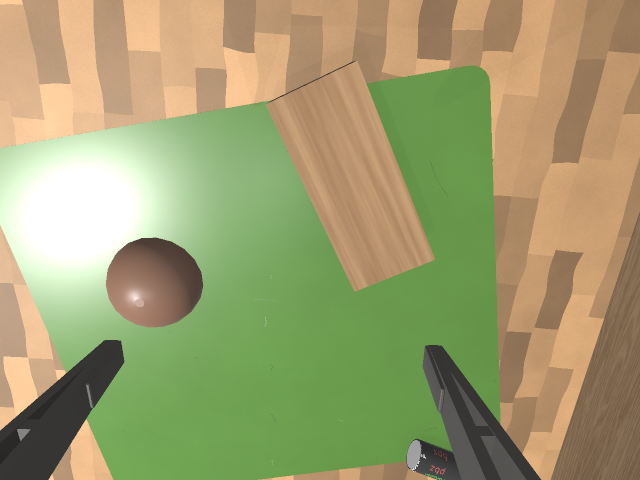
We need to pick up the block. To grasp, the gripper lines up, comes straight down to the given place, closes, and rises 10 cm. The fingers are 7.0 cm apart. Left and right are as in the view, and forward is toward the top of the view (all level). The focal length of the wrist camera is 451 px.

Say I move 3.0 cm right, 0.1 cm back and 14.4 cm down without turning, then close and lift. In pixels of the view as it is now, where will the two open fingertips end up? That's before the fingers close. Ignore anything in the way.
(291, 192) and (422, 194)

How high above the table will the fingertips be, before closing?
1.9 cm

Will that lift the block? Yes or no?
Yes
